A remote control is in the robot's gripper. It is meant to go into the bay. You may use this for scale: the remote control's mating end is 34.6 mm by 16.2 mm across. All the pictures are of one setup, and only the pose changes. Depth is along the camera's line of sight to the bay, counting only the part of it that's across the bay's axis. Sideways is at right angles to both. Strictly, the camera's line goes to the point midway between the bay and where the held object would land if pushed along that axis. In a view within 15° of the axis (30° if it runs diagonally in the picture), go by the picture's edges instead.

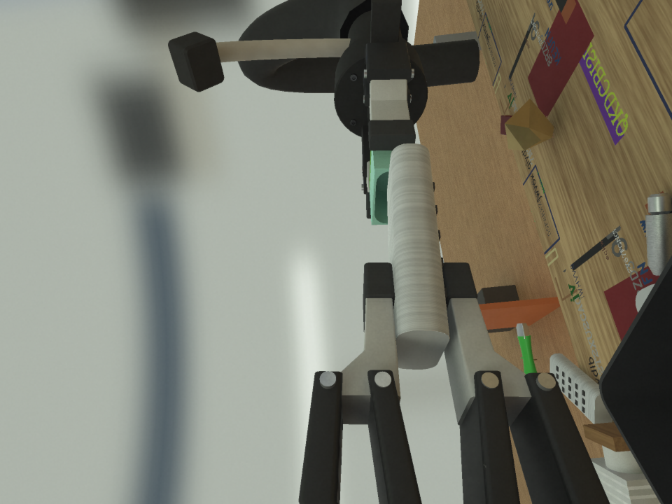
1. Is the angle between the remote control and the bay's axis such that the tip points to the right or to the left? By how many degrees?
Right, 3 deg

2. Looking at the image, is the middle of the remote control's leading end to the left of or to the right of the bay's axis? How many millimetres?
Right, 8.6 mm

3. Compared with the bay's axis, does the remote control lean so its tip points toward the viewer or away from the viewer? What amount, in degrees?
Toward, 7 deg

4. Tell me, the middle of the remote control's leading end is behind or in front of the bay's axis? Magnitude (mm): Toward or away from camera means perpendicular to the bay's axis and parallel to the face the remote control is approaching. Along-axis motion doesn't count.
In front, 32.1 mm

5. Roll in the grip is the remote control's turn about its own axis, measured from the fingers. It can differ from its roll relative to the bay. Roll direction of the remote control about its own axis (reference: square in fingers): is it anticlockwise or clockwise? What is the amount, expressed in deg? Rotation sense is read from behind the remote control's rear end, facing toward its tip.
0 deg
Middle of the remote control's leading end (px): [407, 174]
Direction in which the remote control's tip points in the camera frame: [0.05, -0.82, 0.56]

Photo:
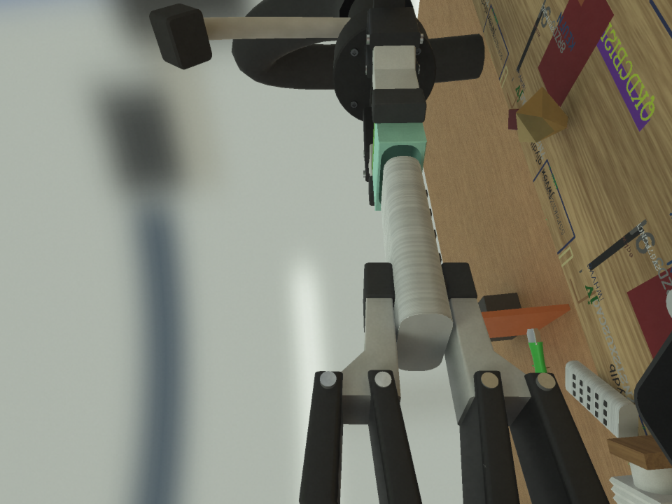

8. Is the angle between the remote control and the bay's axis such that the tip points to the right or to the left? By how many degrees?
0 deg

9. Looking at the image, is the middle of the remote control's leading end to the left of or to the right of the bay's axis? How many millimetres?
Left, 0.2 mm

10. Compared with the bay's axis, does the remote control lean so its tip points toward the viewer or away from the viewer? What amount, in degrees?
0 deg

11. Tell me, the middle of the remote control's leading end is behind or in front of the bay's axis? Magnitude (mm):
Behind, 0.8 mm

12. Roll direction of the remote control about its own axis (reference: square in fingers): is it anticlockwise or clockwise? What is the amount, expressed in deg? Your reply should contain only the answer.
0 deg
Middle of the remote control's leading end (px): [399, 188]
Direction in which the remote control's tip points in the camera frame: [0.02, -0.72, 0.69]

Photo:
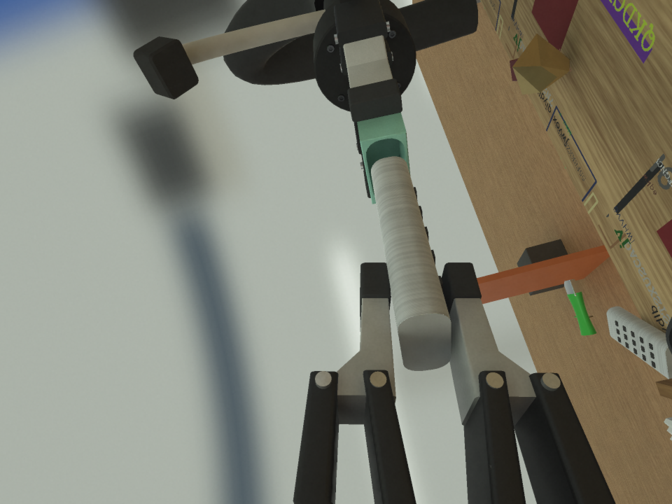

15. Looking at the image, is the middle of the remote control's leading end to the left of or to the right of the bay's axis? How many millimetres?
0.0 mm

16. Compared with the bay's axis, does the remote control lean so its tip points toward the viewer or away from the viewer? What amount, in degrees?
Away, 3 deg

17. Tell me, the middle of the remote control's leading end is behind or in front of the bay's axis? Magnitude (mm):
In front, 0.1 mm

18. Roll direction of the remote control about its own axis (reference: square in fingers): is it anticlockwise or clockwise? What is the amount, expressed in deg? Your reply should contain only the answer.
Anticlockwise, 10 deg
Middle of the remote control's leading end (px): [391, 188]
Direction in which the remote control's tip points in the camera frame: [-0.04, -0.72, 0.69]

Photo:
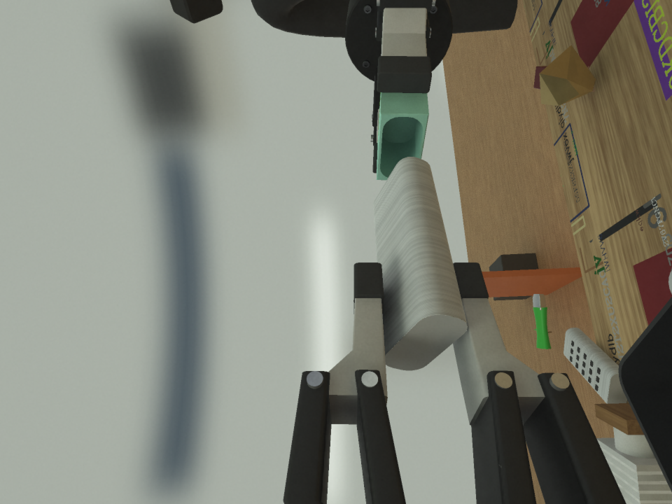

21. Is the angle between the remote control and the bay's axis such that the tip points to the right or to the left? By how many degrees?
Left, 4 deg

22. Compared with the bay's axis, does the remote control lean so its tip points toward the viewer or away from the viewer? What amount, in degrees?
Away, 6 deg

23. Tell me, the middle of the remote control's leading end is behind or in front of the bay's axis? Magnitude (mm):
Behind, 7.3 mm

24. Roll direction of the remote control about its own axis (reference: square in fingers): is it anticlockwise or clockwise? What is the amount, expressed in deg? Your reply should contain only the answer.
Clockwise, 24 deg
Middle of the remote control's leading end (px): [400, 188]
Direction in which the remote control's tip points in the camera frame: [0.02, -0.72, 0.69]

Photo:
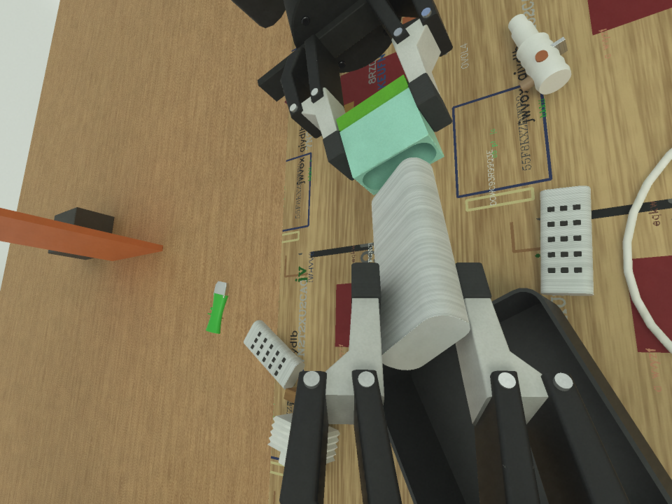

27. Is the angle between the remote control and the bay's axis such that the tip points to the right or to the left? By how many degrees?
Right, 7 deg

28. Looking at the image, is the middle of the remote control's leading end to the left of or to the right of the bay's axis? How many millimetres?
Left, 2.2 mm

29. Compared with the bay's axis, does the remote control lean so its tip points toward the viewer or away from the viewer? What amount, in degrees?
Away, 19 deg

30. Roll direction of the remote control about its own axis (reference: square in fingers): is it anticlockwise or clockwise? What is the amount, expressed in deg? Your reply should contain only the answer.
Clockwise, 29 deg
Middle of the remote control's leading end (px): [401, 188]
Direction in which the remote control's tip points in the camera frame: [0.02, -0.72, 0.69]

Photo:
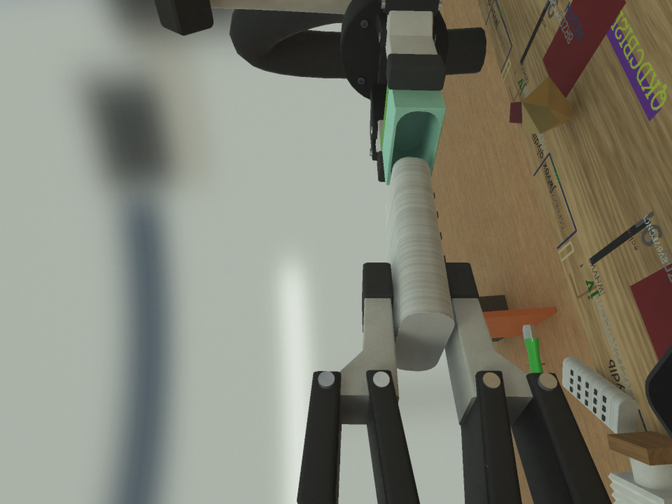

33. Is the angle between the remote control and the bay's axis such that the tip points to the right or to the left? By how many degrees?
Right, 2 deg

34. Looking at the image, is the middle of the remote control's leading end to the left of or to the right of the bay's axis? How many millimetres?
Left, 6.1 mm

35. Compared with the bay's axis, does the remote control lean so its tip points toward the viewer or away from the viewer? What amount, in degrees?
Away, 1 deg

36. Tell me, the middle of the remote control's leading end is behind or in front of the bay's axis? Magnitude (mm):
Behind, 15.8 mm

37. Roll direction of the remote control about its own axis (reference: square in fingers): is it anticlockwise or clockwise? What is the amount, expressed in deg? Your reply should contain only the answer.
Clockwise, 5 deg
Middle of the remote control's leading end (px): [406, 189]
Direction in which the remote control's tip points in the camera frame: [0.07, -0.71, 0.70]

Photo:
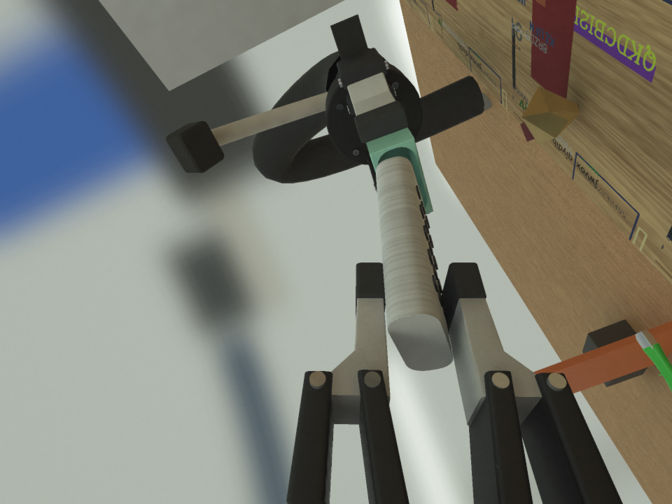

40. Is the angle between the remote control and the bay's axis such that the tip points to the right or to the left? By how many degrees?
Right, 9 deg

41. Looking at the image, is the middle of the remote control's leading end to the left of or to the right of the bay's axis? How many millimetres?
Left, 1.9 mm

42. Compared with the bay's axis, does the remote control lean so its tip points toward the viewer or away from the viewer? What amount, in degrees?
Toward, 10 deg

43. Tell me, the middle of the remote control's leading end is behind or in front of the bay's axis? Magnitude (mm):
In front, 1.6 mm

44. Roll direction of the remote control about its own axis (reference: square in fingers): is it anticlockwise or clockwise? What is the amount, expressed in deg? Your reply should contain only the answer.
Anticlockwise, 20 deg
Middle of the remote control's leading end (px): [400, 188]
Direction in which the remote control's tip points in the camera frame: [0.02, -0.72, 0.69]

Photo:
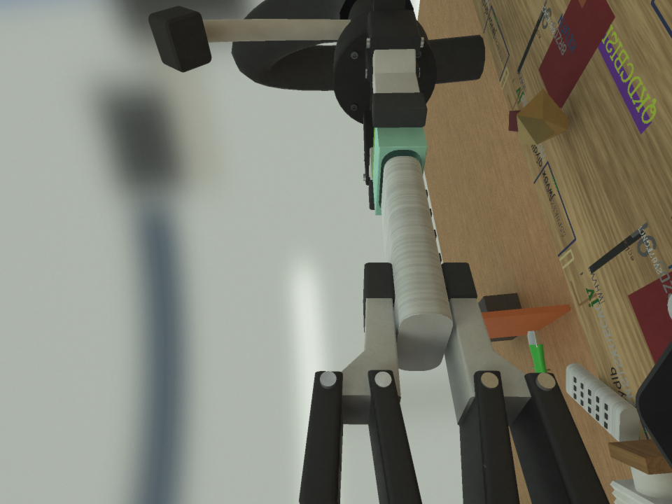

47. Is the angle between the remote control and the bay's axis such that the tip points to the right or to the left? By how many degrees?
0 deg

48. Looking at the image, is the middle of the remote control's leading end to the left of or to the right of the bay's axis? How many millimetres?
0.0 mm

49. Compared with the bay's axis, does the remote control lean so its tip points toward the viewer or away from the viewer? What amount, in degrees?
0 deg

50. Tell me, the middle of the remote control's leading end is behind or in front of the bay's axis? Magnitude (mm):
0.0 mm

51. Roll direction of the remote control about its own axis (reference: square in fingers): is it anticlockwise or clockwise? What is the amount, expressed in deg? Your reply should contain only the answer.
0 deg
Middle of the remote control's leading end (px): [400, 188]
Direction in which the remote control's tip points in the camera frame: [0.02, -0.72, 0.69]
